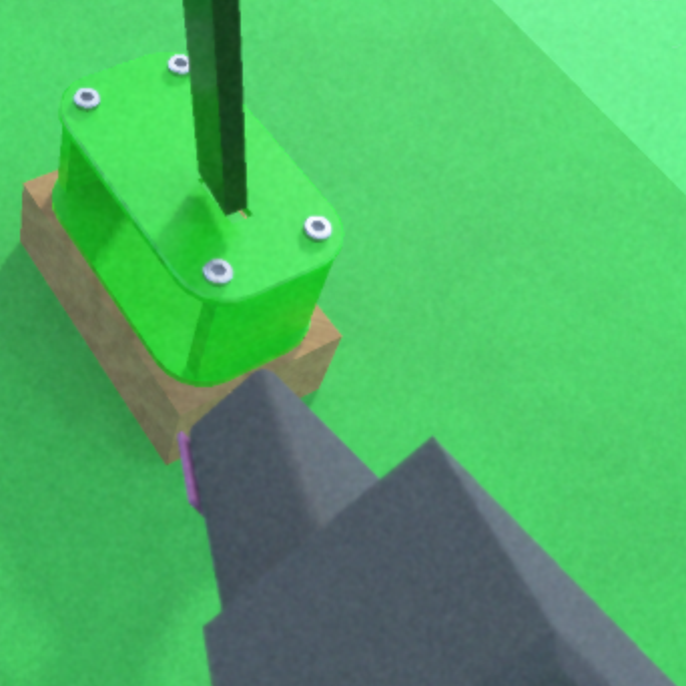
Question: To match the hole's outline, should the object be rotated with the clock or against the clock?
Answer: against
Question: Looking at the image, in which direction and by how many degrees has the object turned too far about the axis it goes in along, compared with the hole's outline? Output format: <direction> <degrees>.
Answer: clockwise 8
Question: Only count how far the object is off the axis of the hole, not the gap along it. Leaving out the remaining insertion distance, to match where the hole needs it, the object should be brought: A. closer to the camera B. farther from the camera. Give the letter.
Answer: B
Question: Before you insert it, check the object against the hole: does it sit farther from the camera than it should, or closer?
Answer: Closer
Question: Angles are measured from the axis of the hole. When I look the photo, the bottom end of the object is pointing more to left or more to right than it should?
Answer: right
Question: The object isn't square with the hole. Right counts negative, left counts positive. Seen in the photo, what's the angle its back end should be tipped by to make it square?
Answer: -11°
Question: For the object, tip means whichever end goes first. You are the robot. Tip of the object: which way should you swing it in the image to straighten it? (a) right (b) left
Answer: b
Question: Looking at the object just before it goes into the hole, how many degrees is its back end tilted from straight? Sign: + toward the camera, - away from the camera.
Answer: +5°
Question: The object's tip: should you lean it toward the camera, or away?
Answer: toward
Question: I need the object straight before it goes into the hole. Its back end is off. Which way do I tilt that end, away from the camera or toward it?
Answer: Away from the camera.
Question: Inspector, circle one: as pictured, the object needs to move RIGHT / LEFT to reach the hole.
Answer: Right
